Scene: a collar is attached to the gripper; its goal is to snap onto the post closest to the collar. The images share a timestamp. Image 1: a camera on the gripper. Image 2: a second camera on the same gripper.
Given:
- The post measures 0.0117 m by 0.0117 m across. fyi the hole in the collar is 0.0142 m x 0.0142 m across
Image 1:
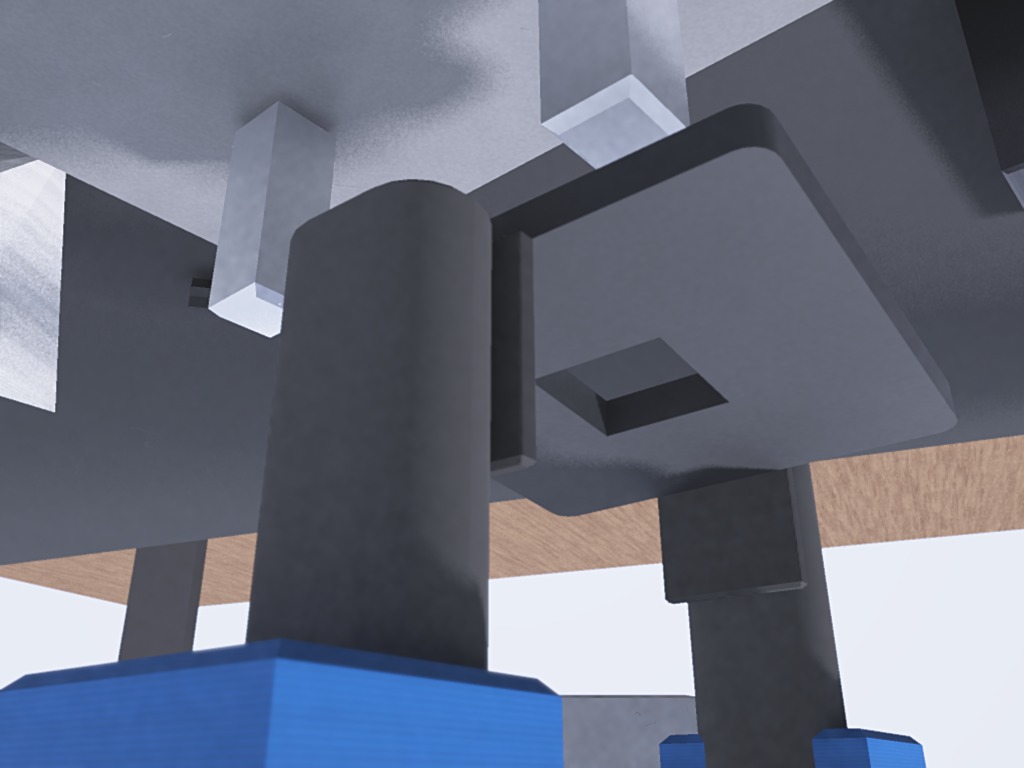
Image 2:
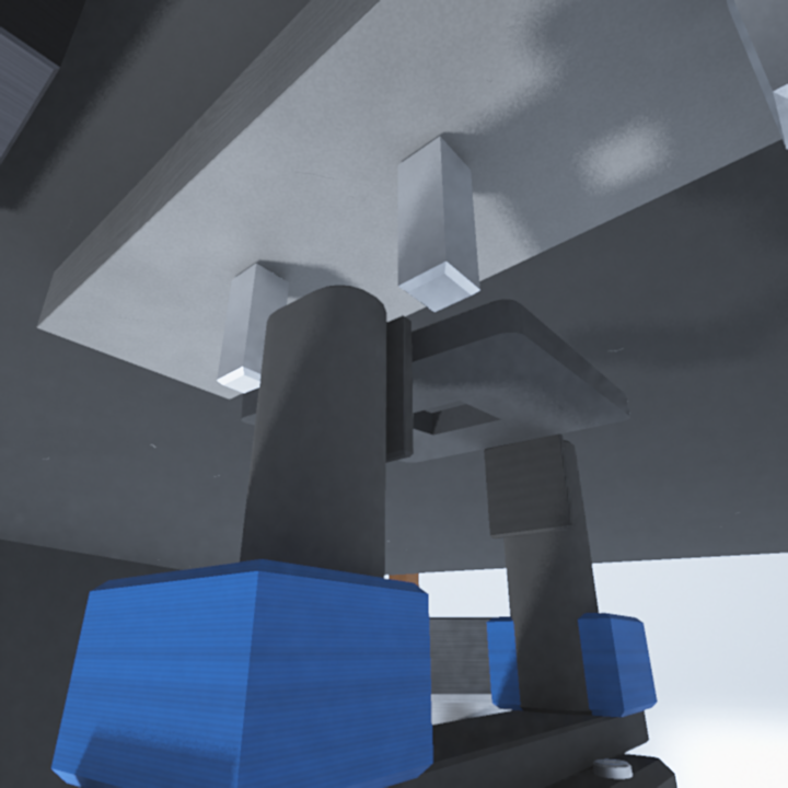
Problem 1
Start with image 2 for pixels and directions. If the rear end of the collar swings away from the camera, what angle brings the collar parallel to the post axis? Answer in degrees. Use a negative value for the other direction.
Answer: -6.2
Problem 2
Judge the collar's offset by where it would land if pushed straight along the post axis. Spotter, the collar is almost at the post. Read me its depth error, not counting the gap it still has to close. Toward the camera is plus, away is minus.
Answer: +3.8 mm
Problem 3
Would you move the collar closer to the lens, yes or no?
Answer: No
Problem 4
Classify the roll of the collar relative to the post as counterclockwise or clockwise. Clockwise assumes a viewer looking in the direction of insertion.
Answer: clockwise
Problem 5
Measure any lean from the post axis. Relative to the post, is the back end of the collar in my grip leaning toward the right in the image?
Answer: Yes
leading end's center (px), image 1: (629, 353)
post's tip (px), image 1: (616, 138)
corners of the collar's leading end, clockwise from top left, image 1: (280, 314), (760, 89), (954, 390), (563, 488)
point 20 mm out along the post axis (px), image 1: (627, 300)
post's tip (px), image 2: (439, 293)
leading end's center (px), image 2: (443, 395)
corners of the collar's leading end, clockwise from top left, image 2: (236, 394), (511, 293), (629, 396), (410, 444)
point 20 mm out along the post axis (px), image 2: (443, 384)
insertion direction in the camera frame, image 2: [0.00, -0.91, 0.41]
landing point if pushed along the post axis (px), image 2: (438, 281)
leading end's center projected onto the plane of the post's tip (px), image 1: (617, 160)
